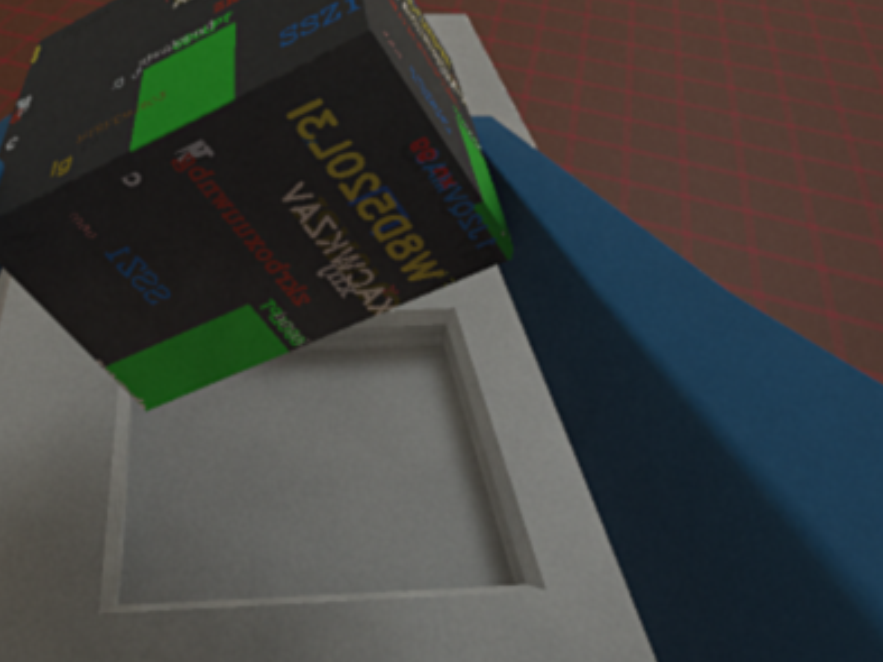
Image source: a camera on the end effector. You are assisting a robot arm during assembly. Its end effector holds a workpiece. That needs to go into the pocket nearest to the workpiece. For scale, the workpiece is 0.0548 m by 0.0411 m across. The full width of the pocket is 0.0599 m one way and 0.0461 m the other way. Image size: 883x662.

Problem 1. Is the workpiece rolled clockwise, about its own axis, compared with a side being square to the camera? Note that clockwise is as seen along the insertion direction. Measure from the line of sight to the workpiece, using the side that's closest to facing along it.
yes

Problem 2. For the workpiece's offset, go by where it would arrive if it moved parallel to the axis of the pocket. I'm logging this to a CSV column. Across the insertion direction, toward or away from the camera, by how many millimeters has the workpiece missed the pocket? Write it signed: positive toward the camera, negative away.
-1.6

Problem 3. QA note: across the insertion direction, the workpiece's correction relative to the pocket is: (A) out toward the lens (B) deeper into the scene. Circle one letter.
A

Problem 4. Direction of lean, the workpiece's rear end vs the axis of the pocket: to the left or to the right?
left

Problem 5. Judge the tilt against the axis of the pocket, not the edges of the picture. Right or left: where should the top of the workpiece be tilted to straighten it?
right

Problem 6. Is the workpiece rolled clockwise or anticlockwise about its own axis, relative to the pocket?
clockwise

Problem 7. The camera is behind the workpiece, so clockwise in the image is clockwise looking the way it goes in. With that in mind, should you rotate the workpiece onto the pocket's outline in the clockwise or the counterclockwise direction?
Rotate it in the counterclockwise direction.

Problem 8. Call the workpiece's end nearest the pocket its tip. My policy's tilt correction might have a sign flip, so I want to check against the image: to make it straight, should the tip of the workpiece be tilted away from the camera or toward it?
The tip should be tilted toward the camera.

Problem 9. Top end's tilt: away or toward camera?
toward

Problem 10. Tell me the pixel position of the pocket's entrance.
(305, 436)

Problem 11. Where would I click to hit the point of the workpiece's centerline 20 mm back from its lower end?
(241, 128)

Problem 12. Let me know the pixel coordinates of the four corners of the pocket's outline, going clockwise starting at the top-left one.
(134, 329), (447, 316), (528, 576), (114, 597)

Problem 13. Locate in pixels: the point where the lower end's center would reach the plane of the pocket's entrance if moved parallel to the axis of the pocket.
(305, 427)

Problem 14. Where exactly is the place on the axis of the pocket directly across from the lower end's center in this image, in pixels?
(312, 228)

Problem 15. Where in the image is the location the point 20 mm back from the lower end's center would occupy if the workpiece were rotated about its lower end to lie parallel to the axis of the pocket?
(316, 109)
